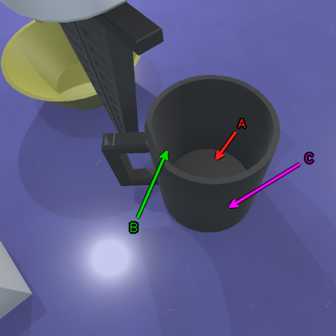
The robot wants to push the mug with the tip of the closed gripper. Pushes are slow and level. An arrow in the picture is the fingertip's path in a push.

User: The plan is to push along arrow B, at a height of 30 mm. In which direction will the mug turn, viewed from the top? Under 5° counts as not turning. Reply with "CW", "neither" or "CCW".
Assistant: CW
